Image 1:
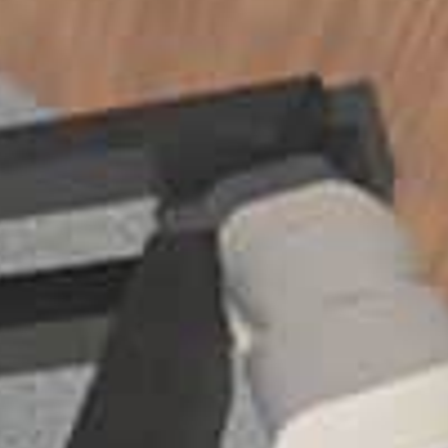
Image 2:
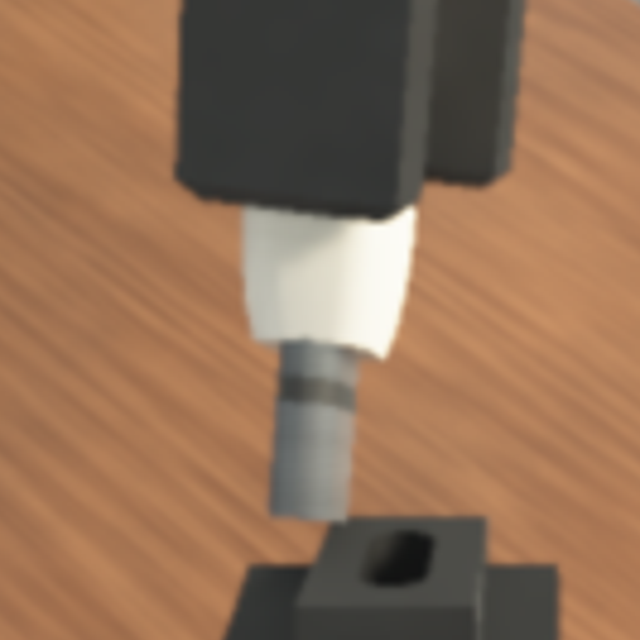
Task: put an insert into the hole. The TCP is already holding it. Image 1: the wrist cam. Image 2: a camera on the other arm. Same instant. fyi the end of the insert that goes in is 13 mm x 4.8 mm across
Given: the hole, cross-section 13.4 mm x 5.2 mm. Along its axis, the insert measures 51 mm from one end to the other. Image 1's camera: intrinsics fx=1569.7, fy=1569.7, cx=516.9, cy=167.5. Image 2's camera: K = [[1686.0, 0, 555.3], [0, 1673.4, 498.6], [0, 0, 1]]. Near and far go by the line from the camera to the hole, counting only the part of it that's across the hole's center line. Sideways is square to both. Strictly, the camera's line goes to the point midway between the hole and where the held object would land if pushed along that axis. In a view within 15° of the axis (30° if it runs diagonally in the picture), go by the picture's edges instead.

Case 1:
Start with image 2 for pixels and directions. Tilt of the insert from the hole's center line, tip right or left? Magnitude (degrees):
6 degrees left
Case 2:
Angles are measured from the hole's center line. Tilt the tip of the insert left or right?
Right
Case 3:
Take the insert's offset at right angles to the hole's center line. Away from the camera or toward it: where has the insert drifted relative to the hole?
Away from it
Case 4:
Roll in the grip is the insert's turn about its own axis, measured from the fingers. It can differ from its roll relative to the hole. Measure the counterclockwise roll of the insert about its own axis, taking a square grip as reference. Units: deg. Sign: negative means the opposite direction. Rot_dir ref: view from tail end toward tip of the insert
+10
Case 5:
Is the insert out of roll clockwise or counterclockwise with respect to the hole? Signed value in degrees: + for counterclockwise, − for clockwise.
-2
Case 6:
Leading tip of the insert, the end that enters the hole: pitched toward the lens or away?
Toward the lens
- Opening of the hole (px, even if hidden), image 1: (263, 248)
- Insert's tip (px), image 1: (270, 186)
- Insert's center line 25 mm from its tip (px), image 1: (320, 286)
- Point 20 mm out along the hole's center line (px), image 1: (230, 334)
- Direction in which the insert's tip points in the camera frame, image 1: [-0.32, -0.34, 0.89]
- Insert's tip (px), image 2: (308, 519)
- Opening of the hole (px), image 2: (398, 557)
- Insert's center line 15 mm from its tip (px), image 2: (322, 329)
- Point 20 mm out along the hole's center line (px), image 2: (390, 301)
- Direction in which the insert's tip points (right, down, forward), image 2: [-0.07, 1.00, -0.02]
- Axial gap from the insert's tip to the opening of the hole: 2 mm
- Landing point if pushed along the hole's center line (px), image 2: (309, 544)
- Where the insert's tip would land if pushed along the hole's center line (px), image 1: (273, 179)
